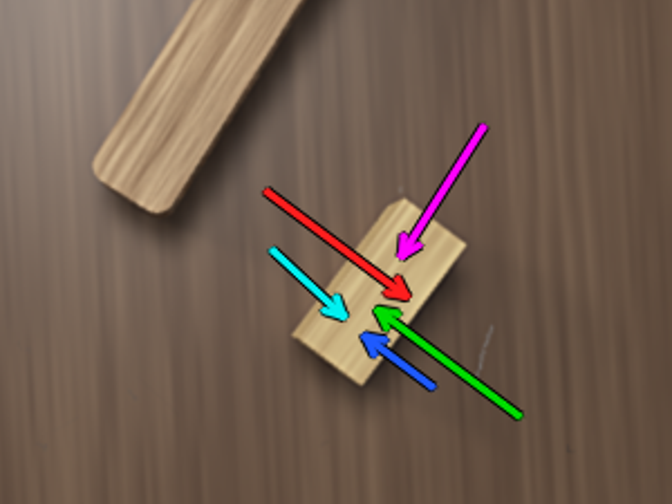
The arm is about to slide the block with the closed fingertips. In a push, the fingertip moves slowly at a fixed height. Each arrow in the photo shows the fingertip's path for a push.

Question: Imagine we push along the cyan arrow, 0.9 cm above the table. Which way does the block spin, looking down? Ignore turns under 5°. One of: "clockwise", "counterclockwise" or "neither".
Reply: counterclockwise
